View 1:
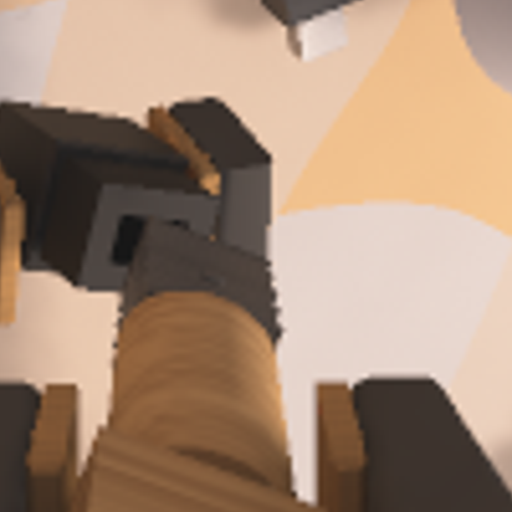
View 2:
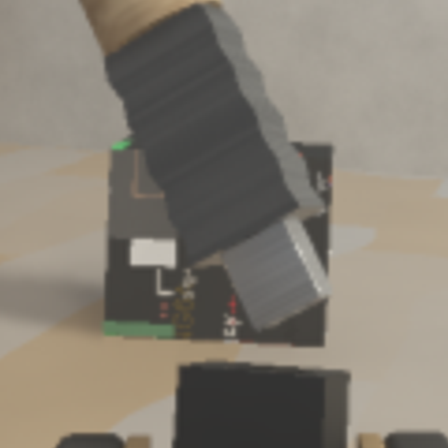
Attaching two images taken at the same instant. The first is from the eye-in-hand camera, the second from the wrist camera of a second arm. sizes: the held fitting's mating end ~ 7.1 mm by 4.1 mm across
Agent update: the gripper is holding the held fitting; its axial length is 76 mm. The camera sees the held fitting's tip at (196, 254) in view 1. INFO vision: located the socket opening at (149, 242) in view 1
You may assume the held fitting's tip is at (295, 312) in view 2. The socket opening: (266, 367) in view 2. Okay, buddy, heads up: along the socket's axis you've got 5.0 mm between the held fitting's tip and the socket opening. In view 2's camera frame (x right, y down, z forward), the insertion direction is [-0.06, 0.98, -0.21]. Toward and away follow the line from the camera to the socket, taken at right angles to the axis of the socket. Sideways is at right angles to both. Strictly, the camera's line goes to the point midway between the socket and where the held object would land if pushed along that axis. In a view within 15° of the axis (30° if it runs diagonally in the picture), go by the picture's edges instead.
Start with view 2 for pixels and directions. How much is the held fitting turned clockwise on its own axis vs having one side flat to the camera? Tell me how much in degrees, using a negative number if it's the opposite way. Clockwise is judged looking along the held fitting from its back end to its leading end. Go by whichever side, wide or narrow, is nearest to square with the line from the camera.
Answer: +19
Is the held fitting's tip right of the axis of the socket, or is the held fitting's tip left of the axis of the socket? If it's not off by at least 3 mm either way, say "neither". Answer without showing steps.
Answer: neither
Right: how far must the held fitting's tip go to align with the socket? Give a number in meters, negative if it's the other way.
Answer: -0.0023
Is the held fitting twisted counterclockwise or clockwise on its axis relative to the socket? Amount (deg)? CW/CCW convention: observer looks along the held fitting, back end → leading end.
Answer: 6° clockwise
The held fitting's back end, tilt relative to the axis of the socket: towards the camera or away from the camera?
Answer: away
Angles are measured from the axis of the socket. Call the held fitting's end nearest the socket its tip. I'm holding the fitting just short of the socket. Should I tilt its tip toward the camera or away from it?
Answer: Away from the camera.
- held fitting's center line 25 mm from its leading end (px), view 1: (197, 339)
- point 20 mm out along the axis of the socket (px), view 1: (255, 320)
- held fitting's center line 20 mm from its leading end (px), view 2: (204, 118)
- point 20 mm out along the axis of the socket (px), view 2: (278, 145)
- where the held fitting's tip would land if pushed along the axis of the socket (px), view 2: (292, 369)
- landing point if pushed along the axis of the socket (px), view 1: (171, 236)
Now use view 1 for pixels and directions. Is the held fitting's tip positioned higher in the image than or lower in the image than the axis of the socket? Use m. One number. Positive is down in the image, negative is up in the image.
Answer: -0.0017
